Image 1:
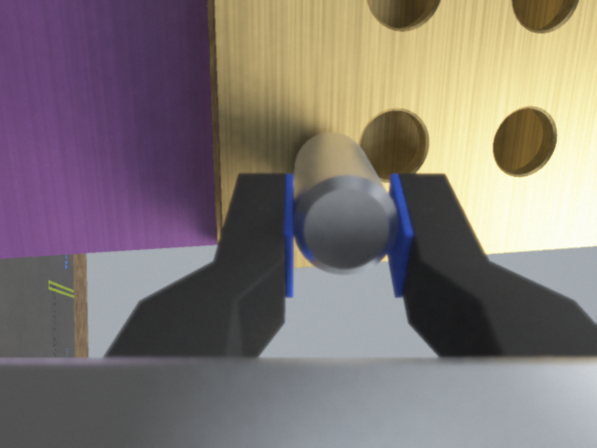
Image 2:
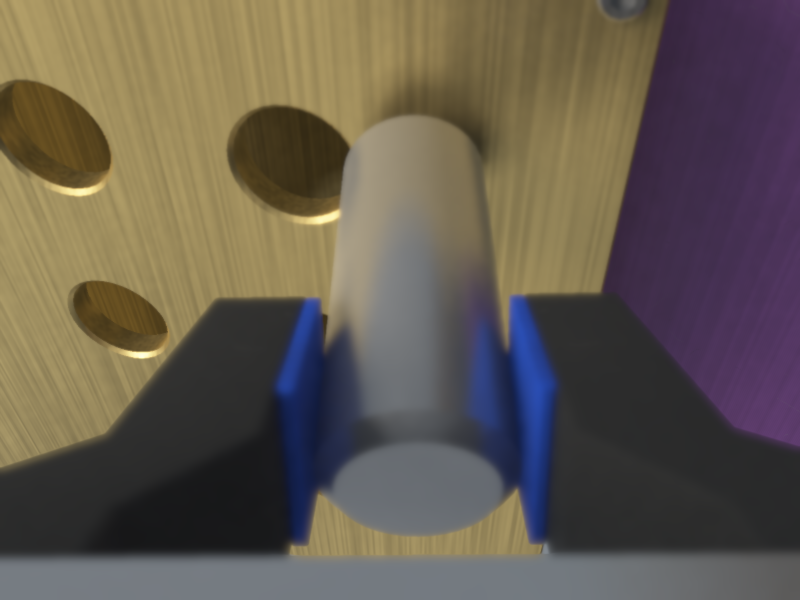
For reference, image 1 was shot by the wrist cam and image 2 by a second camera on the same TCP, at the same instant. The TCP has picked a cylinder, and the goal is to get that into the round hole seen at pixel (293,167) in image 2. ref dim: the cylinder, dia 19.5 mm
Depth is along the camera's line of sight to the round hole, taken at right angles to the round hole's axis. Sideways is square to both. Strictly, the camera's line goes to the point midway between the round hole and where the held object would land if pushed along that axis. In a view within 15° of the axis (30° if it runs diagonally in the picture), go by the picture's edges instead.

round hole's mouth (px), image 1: (394, 146)
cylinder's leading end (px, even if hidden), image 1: (330, 166)
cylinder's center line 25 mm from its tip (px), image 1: (336, 190)
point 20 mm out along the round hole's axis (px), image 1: (423, 161)
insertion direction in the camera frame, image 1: [-0.21, -0.31, 0.93]
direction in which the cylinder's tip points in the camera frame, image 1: [0.00, -0.32, 0.95]
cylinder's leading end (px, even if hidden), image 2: (413, 169)
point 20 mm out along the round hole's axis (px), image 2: (247, 249)
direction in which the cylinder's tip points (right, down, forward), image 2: [0.01, -0.69, 0.73]
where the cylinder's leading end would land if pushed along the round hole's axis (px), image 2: (418, 156)
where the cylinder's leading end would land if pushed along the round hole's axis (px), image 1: (327, 164)

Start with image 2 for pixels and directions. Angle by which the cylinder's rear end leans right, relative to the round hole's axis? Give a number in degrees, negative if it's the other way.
11

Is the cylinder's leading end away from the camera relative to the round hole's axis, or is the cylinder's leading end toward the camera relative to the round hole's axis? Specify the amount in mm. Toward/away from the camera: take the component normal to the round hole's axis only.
12 mm toward

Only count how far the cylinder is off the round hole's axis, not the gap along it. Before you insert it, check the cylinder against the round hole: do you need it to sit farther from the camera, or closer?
Farther

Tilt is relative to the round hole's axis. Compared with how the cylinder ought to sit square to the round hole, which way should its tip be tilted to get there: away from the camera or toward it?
Toward it

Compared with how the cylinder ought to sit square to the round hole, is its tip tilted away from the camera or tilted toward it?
Away from the camera
